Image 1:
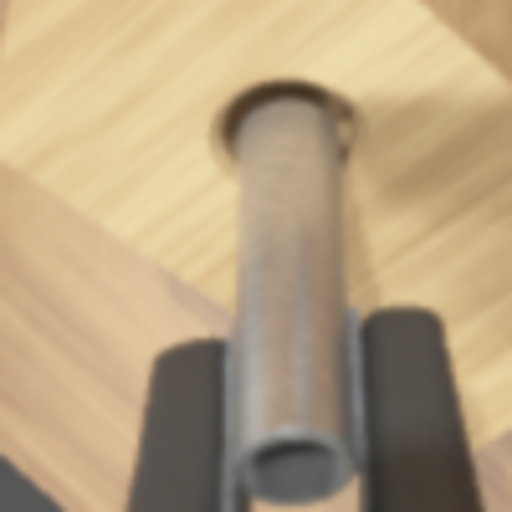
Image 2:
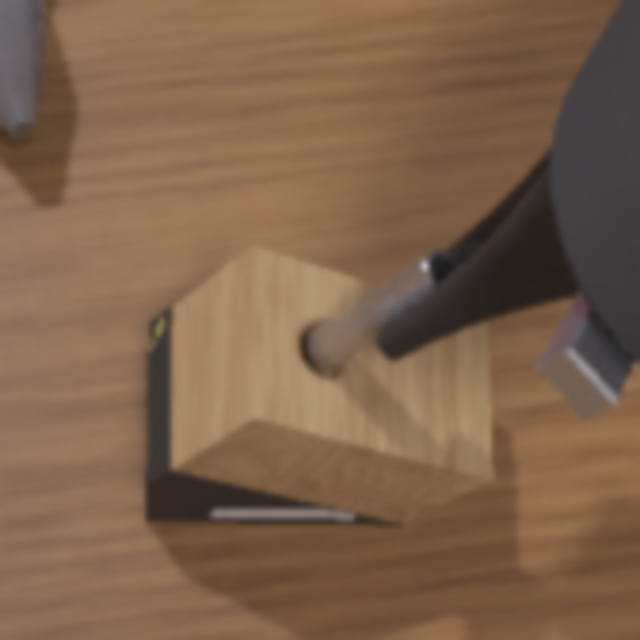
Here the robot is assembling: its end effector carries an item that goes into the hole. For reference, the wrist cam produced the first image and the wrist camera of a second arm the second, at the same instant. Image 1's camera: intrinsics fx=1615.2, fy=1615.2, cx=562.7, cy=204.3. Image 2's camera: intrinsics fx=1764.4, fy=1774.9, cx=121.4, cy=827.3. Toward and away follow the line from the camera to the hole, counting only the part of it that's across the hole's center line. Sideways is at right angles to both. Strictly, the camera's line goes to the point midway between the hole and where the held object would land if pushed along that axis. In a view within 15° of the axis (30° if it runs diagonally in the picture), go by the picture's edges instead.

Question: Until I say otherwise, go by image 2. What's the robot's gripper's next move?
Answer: It's lined up and straight, so slide it straight in.
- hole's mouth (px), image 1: (289, 140)
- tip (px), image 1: (289, 140)
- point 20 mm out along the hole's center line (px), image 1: (293, 334)
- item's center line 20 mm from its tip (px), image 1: (292, 335)
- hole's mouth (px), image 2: (325, 349)
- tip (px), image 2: (325, 348)
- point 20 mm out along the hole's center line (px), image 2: (398, 301)
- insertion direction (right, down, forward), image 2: [-0.50, 0.16, 0.85]
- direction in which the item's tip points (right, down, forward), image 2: [-0.50, 0.16, 0.85]
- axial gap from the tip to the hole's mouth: 0.2 mm
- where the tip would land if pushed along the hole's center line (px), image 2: (324, 349)
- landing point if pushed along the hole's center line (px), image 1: (289, 138)
